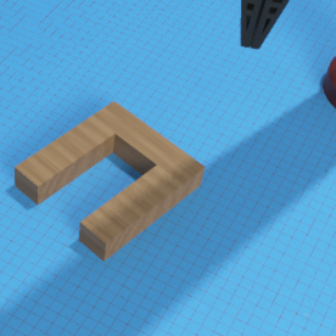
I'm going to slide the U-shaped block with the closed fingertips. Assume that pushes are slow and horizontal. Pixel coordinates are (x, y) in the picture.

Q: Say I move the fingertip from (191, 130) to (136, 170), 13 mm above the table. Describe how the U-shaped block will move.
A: It slides, and turns clockwise by about 10° (seen from above).
